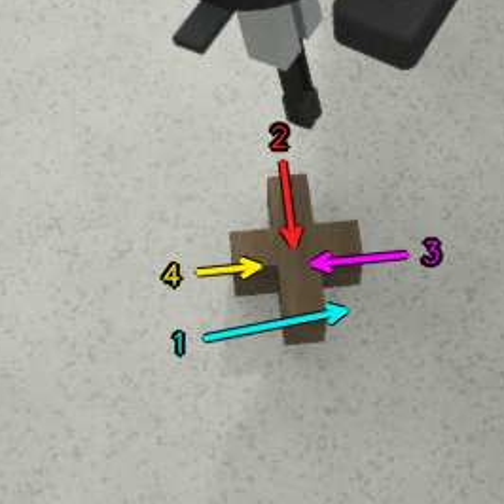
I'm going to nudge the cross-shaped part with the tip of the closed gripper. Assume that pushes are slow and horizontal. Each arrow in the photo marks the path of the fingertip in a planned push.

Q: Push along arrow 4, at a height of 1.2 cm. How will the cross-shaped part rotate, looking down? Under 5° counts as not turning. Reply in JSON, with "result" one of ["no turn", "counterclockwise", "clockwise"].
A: {"result": "no turn"}
